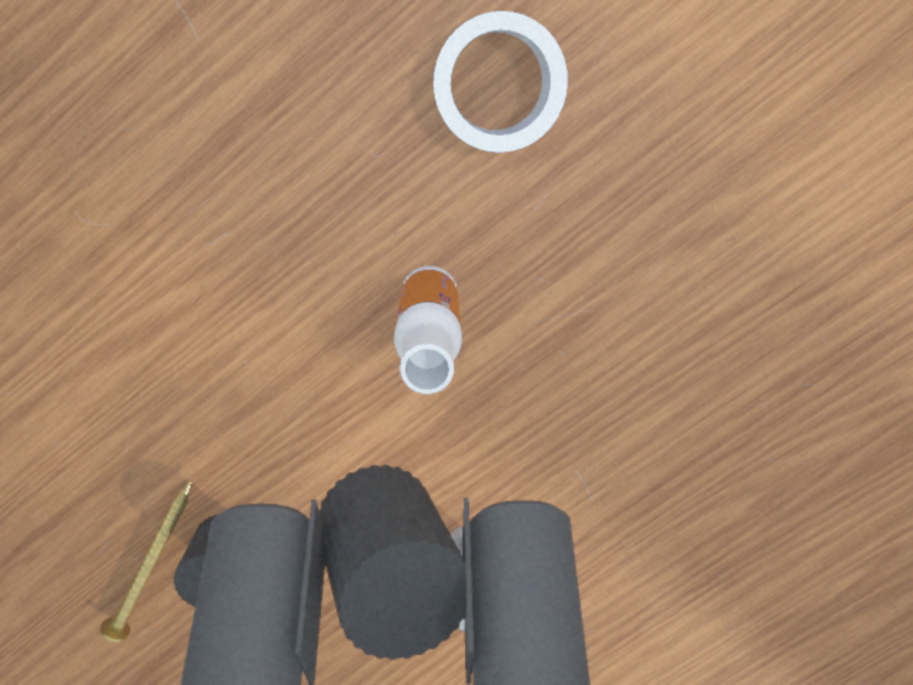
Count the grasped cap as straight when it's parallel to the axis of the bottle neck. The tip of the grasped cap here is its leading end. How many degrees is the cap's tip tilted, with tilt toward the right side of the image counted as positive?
-15°

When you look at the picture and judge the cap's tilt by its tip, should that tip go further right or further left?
The tip should go further right.

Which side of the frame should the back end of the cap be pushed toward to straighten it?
Left

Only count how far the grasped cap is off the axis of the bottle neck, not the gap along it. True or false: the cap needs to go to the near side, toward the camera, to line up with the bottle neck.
True

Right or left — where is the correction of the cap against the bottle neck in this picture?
Right

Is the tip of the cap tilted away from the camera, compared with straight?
Yes

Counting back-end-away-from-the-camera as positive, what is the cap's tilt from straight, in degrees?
-2 degrees
